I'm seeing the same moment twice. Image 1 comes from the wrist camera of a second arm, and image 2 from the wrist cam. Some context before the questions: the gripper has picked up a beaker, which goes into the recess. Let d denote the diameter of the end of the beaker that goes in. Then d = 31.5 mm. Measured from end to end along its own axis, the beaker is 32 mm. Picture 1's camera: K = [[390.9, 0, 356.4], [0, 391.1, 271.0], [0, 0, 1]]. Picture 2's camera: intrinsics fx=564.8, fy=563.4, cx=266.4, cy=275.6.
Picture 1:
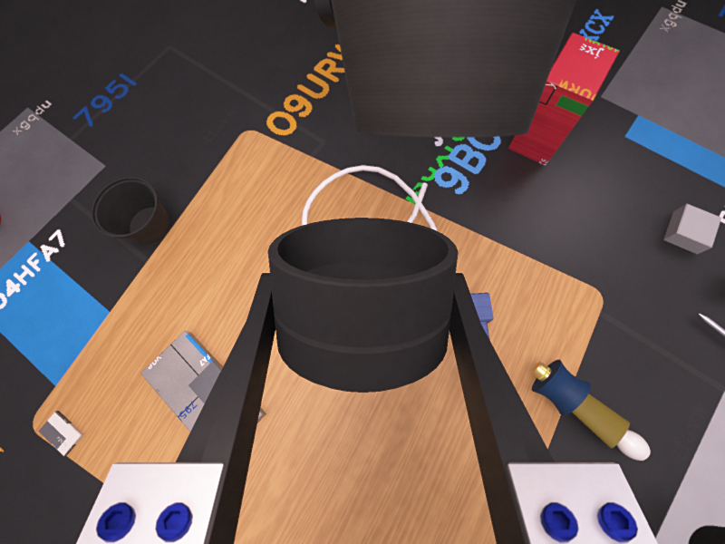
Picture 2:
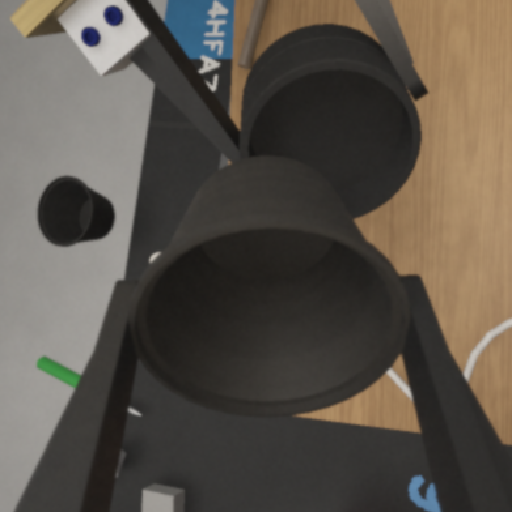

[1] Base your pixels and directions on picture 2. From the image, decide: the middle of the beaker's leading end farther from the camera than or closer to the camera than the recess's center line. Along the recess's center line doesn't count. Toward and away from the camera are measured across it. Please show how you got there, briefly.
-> Picture 2: leading end at (266,223), recess at (330,150)
Picture 1: leading end at (438,130), recess at (362,243)
Let g be the gap along the axis, d the offset away from picture 2's camera, and s the offset to the right in picture 2
s ≈ -15.6 mm
In picture 2 it looks 11.6 mm out along the axis: 0.48 g + 0.87 d + 0.1 s = 11.6
In picture 1 it looks 21.5 mm out along the axis: 0.94 g + 0.3 d + 0.17 s = 21.5
Solving: g = 25.3 mm, d = 1.2 mm
So: farther
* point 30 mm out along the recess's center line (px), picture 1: (363,102)
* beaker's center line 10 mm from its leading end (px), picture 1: (443,70)
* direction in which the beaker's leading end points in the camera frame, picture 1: [0.00, 0.92, 0.40]
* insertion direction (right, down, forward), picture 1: [0.00, 0.91, 0.41]
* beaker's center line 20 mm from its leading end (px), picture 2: (268,288)
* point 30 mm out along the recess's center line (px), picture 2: (344,224)
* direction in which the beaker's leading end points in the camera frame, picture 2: [-0.02, -0.66, 0.75]
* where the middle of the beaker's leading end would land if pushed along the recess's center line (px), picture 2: (265,162)
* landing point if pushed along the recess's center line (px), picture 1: (428,254)
